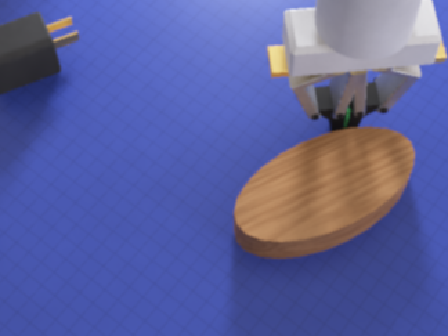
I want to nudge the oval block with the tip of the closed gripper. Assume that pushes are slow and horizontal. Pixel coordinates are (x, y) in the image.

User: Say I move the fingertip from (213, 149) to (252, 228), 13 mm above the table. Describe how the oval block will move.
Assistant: It slides, and turns counterclockwise by about 30° (seen from above).
